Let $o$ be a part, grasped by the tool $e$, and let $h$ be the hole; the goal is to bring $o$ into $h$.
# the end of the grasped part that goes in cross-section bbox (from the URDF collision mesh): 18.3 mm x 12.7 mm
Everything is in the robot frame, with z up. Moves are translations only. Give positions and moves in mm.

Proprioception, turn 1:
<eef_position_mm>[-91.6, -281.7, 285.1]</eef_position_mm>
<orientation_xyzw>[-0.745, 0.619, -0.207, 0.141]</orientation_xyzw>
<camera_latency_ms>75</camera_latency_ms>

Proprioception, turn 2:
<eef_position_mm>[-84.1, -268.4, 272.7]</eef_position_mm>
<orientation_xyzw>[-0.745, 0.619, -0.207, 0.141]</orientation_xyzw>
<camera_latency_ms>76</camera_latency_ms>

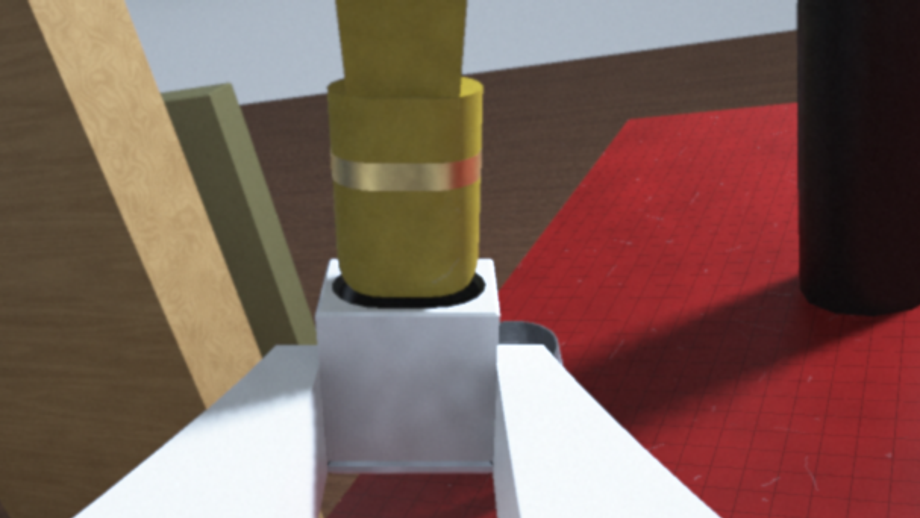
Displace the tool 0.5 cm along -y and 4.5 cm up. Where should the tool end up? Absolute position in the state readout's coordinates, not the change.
[-84.1, -273.4, 317.7]
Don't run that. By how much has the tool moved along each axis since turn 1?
[7.5, 13.3, -12.4]
